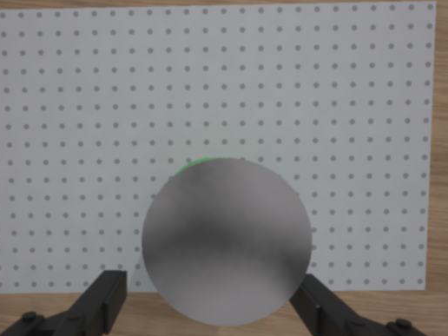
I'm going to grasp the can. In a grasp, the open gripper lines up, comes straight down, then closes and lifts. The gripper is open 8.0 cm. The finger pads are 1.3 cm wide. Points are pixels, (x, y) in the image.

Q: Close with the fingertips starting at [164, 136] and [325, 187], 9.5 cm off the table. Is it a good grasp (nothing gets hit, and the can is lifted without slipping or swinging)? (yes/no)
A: no
